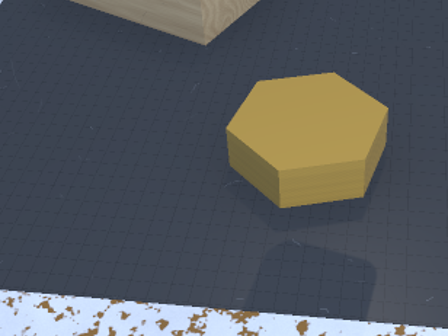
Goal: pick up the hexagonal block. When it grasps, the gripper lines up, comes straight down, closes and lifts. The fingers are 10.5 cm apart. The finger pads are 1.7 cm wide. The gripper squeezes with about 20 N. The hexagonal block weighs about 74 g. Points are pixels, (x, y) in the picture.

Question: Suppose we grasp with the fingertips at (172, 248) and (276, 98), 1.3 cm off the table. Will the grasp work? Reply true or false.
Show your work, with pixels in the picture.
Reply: Way in: a finger hits the hexagonal block at (292, 85).
Answer: false
